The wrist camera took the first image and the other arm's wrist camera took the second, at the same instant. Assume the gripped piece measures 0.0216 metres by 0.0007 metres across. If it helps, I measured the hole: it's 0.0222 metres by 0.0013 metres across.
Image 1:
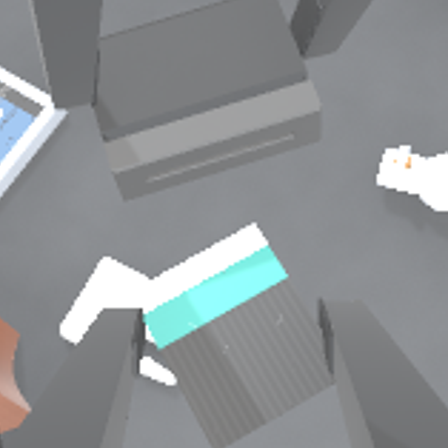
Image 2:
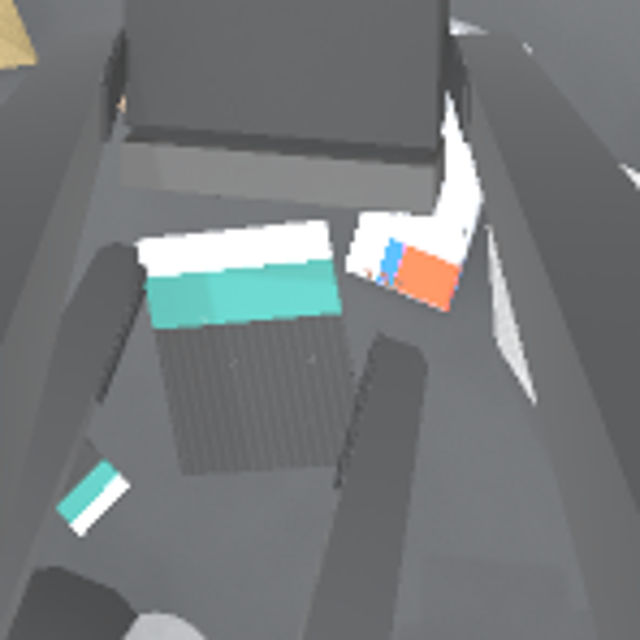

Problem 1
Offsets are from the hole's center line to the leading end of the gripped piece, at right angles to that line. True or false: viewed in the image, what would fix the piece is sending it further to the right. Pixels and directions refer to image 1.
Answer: True
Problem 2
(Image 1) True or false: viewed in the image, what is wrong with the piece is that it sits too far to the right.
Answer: False
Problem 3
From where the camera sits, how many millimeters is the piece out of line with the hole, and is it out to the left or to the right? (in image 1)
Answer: 8.7 mm, to the left
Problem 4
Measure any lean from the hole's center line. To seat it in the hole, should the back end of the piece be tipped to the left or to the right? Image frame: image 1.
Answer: left
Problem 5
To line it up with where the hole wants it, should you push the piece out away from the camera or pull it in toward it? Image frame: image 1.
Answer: Pull in
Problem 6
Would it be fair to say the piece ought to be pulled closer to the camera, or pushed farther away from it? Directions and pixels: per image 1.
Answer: pulled
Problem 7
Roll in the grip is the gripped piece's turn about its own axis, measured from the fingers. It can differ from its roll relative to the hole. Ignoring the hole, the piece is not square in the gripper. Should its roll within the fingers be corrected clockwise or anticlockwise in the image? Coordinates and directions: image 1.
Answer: Clockwise
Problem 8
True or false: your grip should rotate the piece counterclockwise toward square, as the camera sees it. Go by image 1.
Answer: False
